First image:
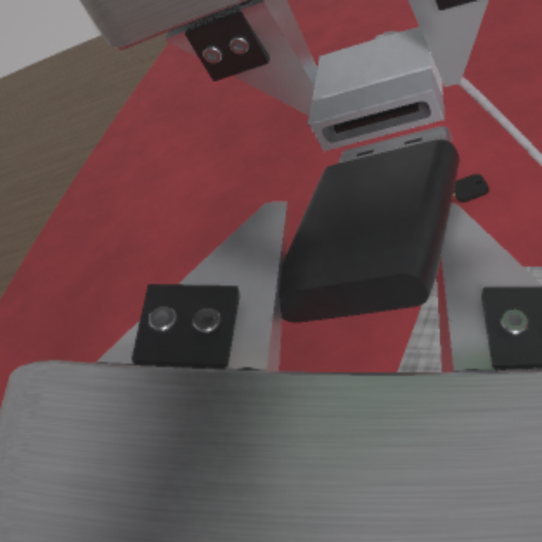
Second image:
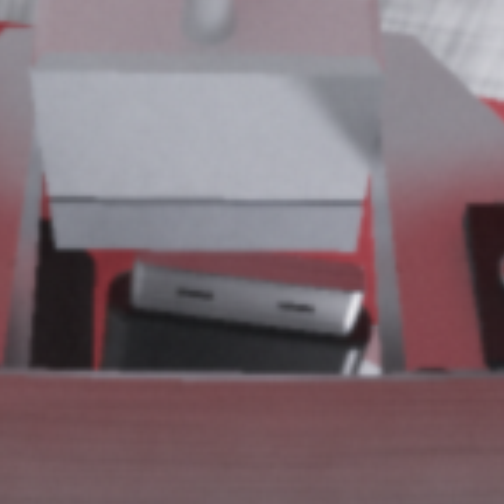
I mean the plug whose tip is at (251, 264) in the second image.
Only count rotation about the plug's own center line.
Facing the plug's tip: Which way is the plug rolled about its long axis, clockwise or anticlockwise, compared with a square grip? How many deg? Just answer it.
Clockwise, 25°
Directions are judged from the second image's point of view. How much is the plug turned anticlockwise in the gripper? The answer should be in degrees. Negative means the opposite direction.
-25
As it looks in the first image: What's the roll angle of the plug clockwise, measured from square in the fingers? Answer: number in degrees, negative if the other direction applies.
-25
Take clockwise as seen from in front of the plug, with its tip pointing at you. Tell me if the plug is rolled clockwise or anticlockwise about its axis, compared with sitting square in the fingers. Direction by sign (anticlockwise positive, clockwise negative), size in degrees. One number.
-25
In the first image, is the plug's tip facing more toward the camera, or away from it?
Away
